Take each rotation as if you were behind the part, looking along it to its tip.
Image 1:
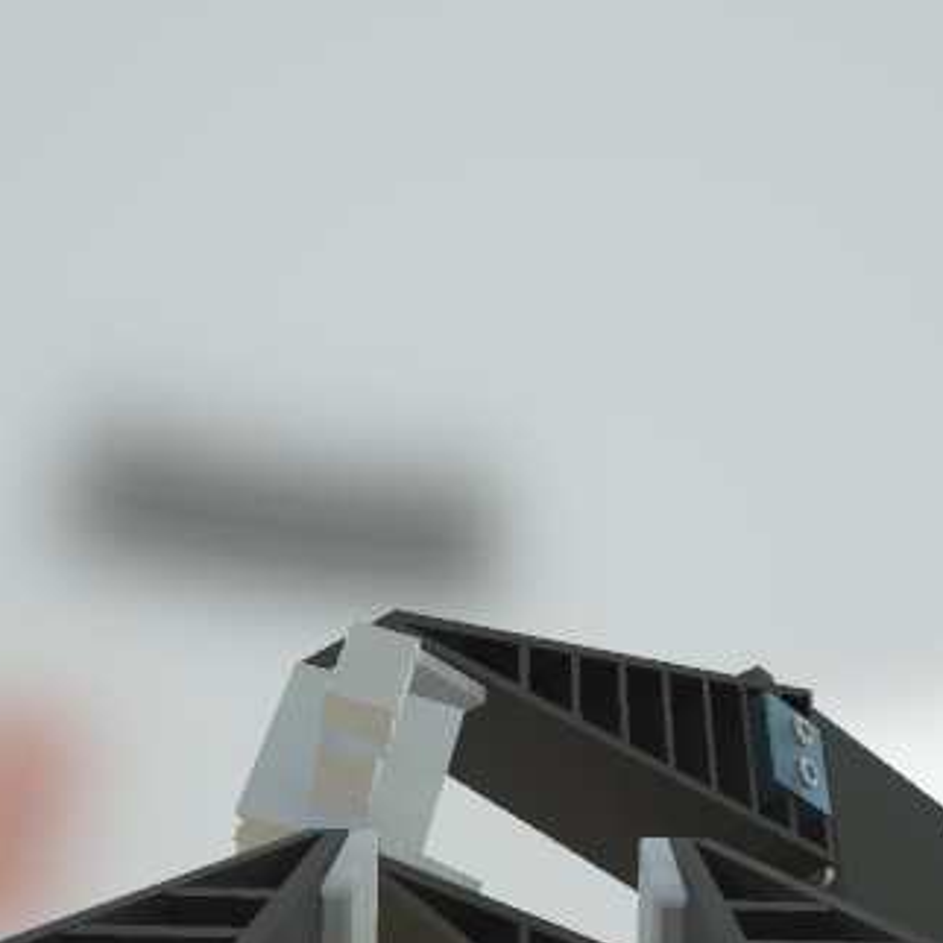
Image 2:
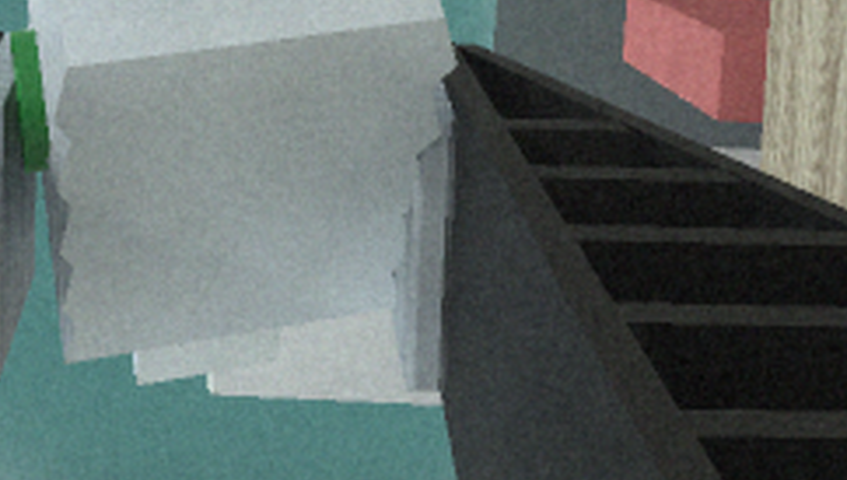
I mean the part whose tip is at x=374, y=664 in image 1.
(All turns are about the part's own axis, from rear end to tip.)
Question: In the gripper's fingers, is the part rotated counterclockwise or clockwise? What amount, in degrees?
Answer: 12.5 degrees counterclockwise
